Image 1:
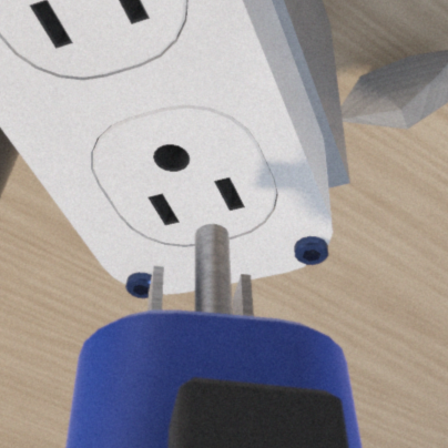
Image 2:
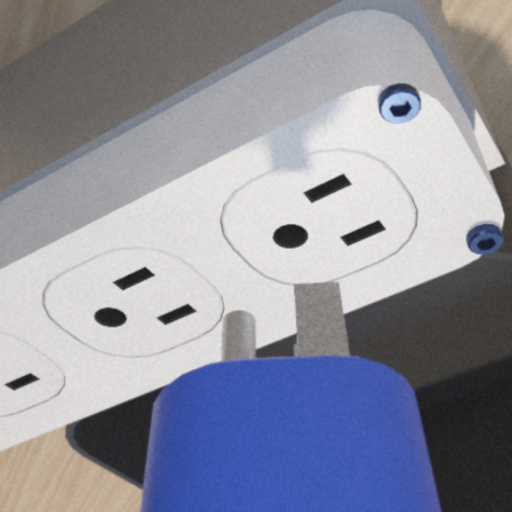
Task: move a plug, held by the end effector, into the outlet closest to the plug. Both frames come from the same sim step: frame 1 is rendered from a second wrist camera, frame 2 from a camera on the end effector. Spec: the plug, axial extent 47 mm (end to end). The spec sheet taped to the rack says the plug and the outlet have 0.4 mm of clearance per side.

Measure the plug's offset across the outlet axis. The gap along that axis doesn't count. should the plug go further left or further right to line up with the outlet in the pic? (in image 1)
further left
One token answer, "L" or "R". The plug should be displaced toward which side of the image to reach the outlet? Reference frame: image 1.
L
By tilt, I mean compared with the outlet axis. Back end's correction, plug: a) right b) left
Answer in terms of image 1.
b
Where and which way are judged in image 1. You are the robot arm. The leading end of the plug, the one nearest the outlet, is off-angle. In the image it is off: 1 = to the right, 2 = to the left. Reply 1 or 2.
2
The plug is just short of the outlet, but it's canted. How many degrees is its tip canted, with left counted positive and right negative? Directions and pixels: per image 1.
+5°
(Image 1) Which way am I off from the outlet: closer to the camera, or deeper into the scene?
Closer to the camera.
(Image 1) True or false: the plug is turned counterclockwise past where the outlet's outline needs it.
False
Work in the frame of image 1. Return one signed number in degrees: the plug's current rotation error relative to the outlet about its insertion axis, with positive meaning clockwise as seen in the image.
31
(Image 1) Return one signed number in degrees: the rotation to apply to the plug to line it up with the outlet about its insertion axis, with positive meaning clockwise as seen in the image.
-31
